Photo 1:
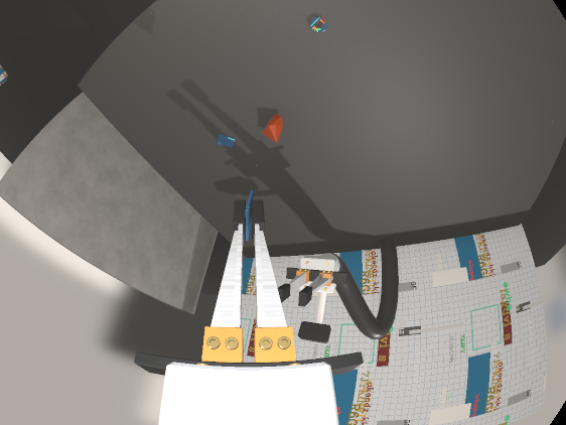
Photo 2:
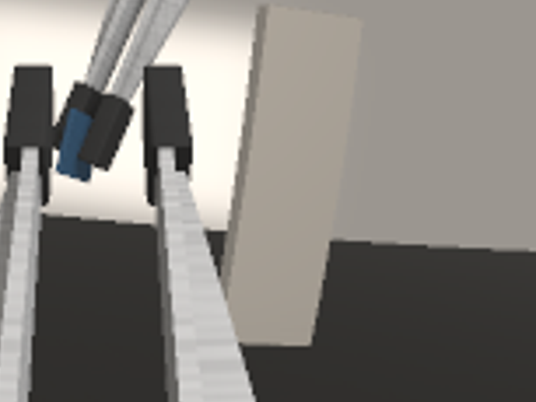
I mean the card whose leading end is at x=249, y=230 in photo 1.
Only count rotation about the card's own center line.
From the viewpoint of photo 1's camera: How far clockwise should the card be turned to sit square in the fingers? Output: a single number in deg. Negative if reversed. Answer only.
-10
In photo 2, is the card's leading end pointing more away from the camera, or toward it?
Toward
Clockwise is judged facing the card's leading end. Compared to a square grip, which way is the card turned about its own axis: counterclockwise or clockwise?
Counterclockwise
